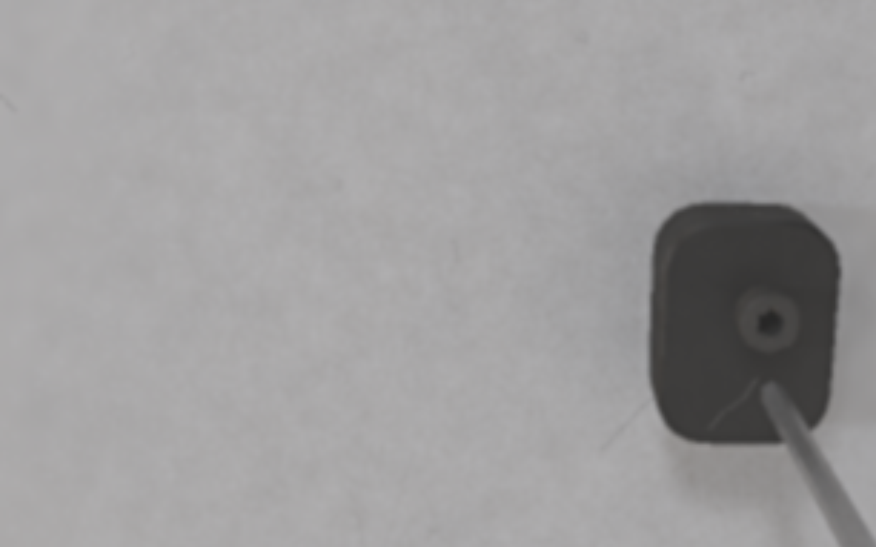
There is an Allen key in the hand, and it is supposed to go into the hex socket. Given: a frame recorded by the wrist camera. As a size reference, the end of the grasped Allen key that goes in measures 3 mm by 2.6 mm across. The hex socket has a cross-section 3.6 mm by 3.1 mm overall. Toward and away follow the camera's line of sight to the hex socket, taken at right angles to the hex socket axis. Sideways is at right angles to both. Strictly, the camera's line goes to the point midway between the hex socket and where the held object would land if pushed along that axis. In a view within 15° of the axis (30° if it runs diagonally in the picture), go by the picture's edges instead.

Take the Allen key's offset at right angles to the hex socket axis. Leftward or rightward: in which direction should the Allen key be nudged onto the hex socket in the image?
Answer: Rightward

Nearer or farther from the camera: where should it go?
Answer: nearer

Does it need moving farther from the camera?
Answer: No.
